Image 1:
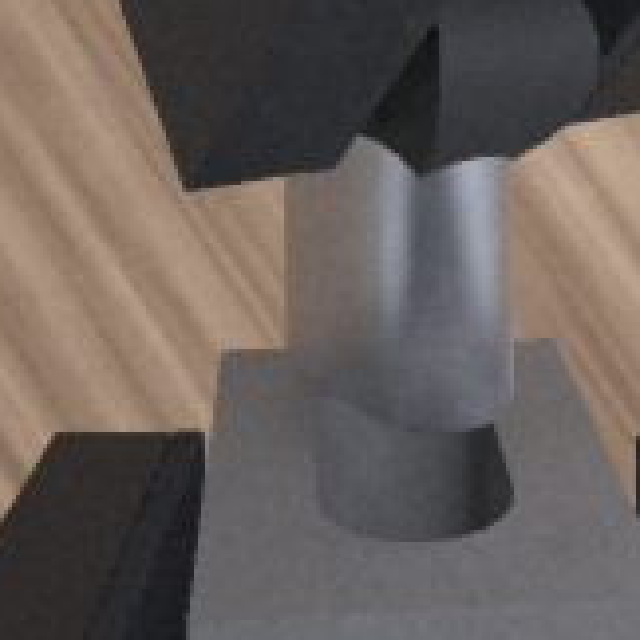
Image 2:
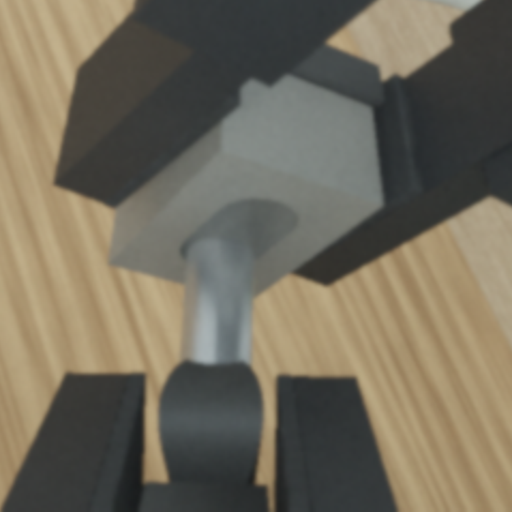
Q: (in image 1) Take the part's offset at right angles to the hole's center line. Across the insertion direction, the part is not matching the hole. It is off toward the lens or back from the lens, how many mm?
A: Back from the lens, 6 mm.

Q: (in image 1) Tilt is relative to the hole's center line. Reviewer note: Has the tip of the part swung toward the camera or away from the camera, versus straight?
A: The tip has swung 2.2° toward the camera.

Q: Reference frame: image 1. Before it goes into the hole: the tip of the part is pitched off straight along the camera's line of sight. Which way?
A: Toward the lens

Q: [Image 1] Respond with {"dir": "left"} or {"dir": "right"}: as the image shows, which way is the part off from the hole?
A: {"dir": "left"}

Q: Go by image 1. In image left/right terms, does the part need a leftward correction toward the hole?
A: No

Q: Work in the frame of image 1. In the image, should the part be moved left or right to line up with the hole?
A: Right

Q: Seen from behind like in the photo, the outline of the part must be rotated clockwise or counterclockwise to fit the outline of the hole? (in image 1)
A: clockwise

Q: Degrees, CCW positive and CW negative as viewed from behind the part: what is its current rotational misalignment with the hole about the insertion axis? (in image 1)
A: 29.1°

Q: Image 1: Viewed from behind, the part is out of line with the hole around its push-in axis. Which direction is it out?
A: Counterclockwise
